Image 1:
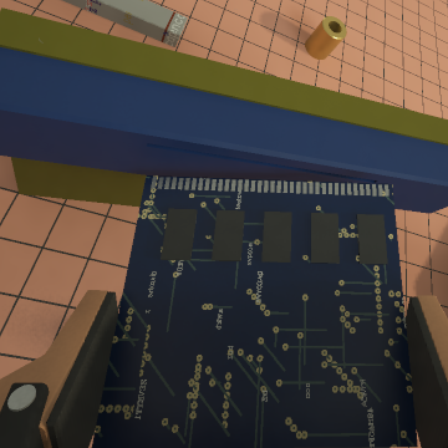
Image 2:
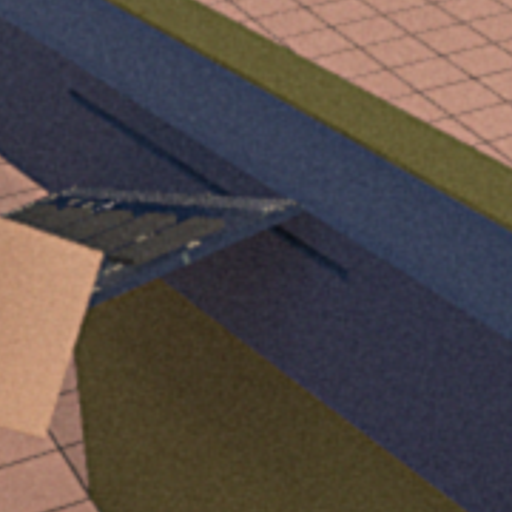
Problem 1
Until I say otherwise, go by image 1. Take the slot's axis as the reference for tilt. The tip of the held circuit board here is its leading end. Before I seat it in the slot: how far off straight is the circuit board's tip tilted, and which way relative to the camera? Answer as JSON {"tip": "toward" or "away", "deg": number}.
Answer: {"tip": "toward", "deg": 3}
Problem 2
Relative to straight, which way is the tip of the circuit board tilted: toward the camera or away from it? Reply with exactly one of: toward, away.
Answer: toward
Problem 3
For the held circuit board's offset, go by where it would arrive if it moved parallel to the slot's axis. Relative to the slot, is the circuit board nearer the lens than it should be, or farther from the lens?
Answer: Farther
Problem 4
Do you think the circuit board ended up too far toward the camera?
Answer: No
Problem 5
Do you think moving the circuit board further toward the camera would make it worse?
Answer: No
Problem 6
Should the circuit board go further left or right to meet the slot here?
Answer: right
